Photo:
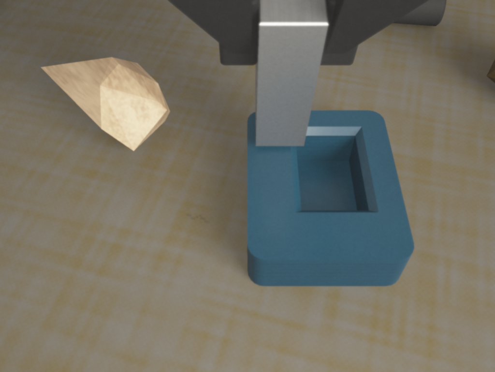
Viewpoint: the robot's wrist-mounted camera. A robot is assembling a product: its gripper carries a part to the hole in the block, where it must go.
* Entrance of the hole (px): (330, 166)
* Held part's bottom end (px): (278, 113)
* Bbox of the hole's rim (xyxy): [295, 131, 370, 206]
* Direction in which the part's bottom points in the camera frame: [0.00, 0.44, 0.90]
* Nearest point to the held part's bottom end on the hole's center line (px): (332, 159)
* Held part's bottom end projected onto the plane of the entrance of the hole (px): (278, 120)
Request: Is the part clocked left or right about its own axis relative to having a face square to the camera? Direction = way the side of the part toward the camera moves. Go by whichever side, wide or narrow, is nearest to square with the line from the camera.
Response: Right
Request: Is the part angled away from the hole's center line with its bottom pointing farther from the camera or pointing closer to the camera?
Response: Farther
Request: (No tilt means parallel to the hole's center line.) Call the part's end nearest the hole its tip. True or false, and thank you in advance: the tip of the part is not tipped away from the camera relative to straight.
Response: False
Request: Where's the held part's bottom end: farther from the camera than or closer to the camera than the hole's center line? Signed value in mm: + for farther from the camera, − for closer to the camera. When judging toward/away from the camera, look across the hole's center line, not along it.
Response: 16.2
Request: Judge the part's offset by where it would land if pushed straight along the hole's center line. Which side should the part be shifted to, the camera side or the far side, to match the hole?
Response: The camera side, 16.2 mm.
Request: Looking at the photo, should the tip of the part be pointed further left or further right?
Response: It should be pointed further right.
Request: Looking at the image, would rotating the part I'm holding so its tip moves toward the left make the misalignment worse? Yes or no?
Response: Yes
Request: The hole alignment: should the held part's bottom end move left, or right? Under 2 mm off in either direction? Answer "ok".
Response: Right
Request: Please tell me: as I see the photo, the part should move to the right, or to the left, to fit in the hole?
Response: To the right
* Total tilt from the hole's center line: 11 degrees
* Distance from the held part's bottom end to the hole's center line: 24.0 mm
